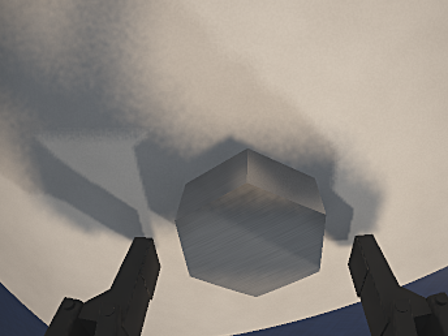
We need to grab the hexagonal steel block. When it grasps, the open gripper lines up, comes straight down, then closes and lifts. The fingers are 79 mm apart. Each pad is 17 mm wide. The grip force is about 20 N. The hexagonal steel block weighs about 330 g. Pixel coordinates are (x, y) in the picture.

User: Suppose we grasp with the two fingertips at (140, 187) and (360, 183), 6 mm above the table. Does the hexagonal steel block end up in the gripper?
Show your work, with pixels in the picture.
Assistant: Way in: clear.
The fingers overlap it by 15 mm from their tips.
Width at the pads: 47 mm
Once gripped, the pads press on it head-on.
Weight: about 330 g
Center of mass: (252, 229), 16 mm horizontally from the middle of where it's gripped
The pads can hold that.
Answer: Yes
